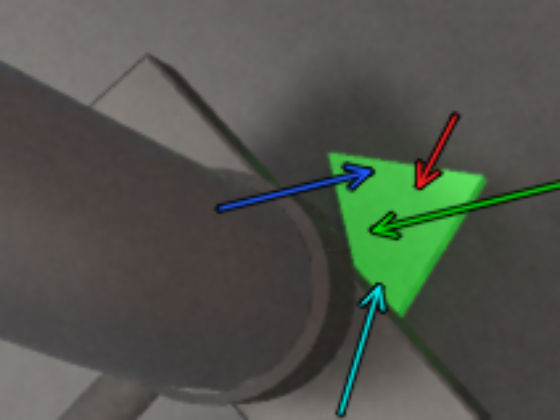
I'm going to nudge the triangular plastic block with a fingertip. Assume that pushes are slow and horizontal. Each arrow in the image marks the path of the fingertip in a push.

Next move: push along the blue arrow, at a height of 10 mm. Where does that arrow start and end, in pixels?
From (219, 208) to (369, 171)

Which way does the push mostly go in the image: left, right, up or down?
right

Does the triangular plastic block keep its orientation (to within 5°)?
No.
